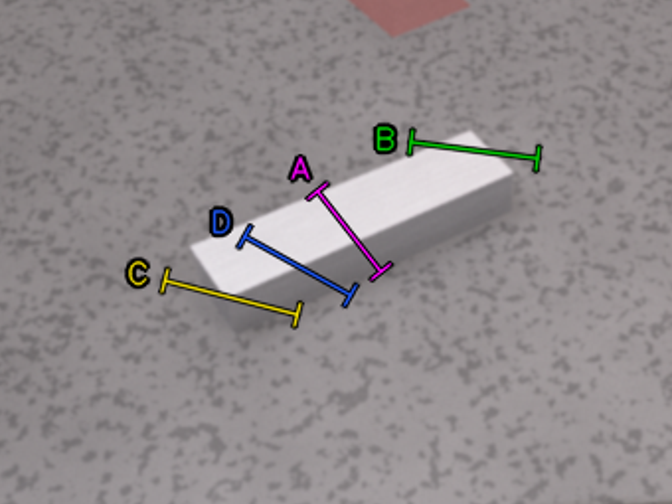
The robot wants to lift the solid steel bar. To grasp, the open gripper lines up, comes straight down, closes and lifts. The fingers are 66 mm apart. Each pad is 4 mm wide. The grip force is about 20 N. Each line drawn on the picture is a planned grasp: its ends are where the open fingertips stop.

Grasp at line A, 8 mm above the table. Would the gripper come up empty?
No
